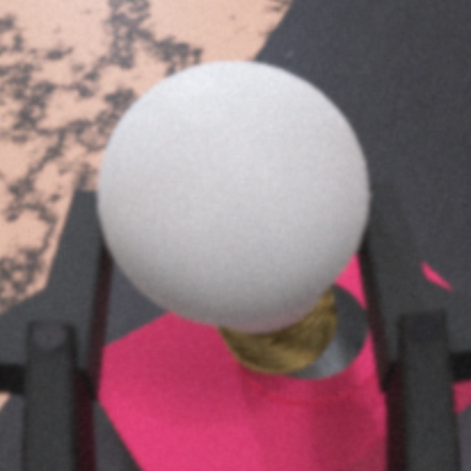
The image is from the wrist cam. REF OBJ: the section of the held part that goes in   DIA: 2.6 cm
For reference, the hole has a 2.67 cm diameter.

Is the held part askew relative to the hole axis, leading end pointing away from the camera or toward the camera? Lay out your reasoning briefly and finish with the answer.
Leading end at (280, 324)
50 mm back along its center line: (237, 207)
If it were straight, that would be at (268, 189)
The difference has a component of 14.4 px toward the camera
At about 4.64 px/mm, that's 14.4 / 4.64 = 3.1 mm
Its top leans asin(3.1 / 50) = 4° that way, so its leading end points away from the camera
Final answer: away
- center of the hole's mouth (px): (309, 327)
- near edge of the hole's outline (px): (312, 379)
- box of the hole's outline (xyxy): [249, 278, 368, 379]
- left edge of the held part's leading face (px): (228, 328)
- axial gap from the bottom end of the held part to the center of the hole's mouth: 2.5 mm
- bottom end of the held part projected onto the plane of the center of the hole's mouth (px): (280, 328)
